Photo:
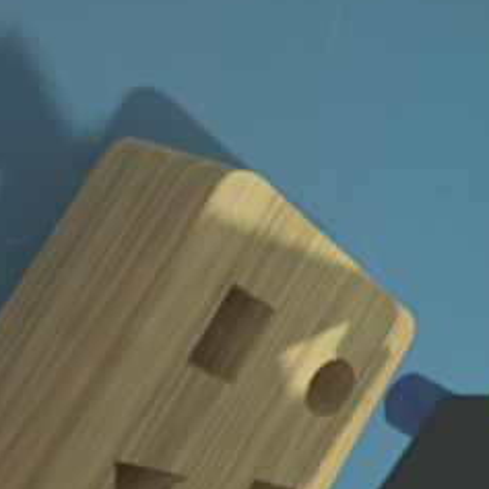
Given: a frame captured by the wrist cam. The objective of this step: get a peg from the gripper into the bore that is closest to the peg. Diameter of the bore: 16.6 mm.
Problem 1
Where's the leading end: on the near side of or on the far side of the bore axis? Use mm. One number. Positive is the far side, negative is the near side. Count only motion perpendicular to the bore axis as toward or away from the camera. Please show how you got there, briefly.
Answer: Leading end at (399, 396), bore at (331, 388)
Gap along the axis ≈ 19.6 mm
Pushed straight in, it lands at (345, 369)
Its miss has a component of 3.8 px to the far side
Scale that way ≈ 2.57 px/mm
Offset = 3.8 / 2.57 = 1.5 mm
Answer: 1.5

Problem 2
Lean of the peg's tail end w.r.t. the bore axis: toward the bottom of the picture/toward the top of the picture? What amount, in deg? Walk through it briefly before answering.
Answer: Leading end at (399, 396)
10 mm back along its center line: (428, 412)
If it were straight, that would be at (429, 412)
The difference has a component of 1.2 px toward the bottom of the picture
At about 4.14 px/mm, that's 1.2 / 4.14 = 0.3 mm
Its tail end leans asin(0.3 / 10) = 2° that way, so its leading end points toward the top of the picture
Answer: Down, 2°

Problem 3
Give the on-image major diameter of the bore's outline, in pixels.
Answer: 63 px

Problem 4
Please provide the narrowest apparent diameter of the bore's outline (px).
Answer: 43 px

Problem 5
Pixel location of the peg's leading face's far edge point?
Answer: (410, 402)

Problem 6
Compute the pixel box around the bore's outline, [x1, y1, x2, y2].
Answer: [305, 358, 354, 416]

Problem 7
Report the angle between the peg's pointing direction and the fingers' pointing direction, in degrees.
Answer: 52°
